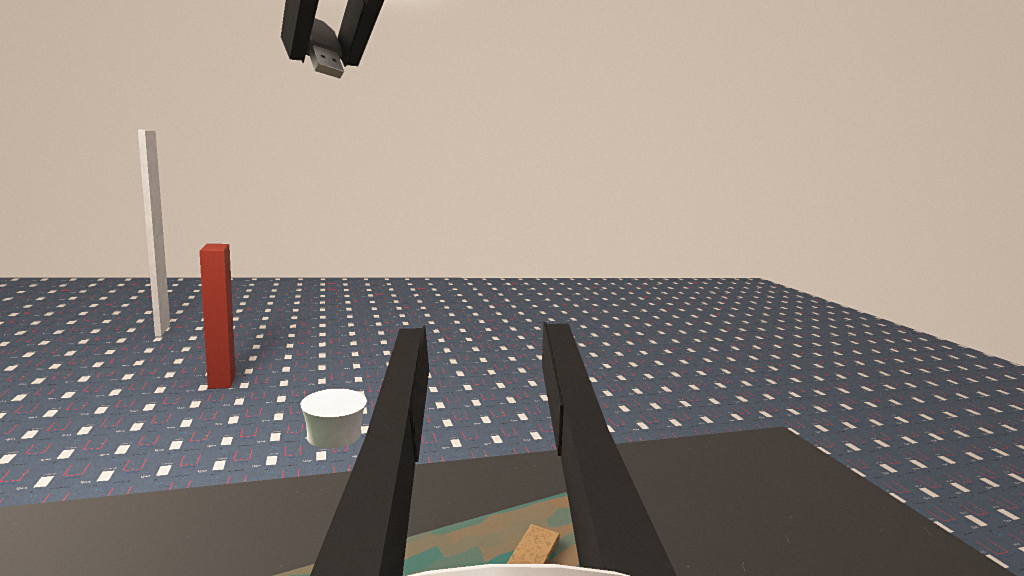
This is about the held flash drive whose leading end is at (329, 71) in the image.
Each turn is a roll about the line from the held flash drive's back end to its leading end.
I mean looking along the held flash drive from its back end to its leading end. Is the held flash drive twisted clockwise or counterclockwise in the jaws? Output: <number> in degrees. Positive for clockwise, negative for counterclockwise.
-11
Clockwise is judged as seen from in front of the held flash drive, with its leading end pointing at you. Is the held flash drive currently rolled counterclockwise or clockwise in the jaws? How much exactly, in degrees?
Clockwise, 11 degrees
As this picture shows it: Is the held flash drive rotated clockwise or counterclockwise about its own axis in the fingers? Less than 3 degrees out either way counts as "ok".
Clockwise
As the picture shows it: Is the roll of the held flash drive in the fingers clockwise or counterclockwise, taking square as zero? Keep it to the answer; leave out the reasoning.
Clockwise
